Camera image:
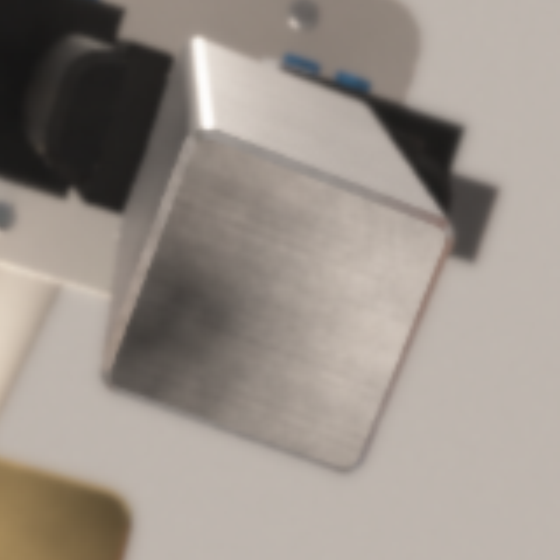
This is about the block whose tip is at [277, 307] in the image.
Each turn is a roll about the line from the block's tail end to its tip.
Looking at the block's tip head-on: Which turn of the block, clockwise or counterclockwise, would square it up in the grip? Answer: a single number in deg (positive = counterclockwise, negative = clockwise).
2

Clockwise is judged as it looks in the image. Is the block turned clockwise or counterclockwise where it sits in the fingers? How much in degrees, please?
2 deg clockwise
